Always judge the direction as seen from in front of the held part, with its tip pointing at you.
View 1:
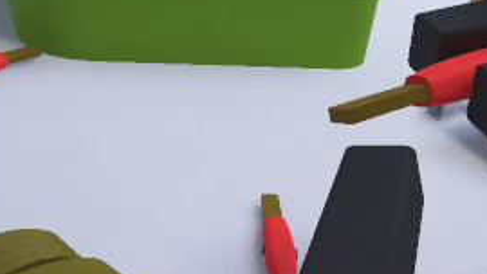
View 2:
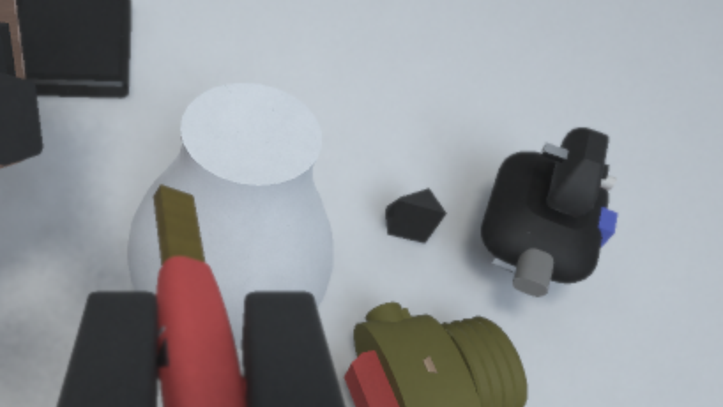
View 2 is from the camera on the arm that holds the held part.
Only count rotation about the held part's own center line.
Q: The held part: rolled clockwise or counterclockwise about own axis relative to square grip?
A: counterclockwise
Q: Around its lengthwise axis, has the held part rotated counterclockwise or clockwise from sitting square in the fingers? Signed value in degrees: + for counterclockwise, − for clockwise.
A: 28.6
